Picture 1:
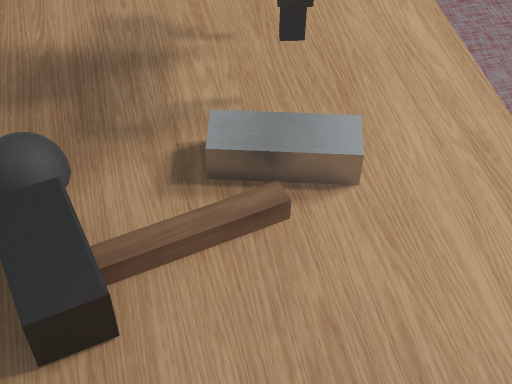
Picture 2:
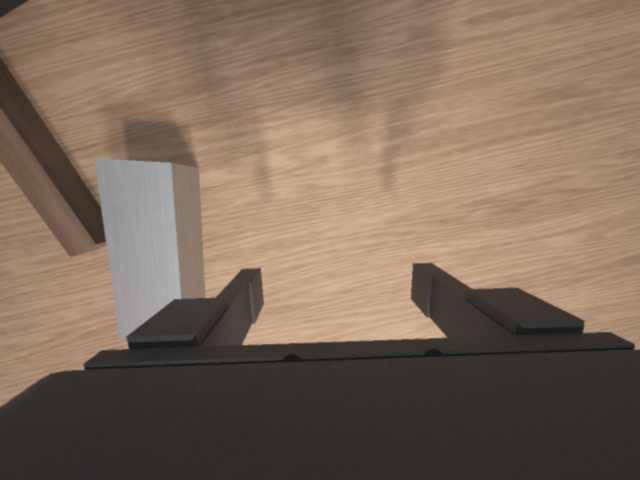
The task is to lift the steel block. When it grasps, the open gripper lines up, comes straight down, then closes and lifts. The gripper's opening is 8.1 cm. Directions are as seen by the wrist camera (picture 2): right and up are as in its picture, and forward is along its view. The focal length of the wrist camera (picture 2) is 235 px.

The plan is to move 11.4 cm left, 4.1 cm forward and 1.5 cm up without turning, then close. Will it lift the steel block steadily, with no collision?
Yes.
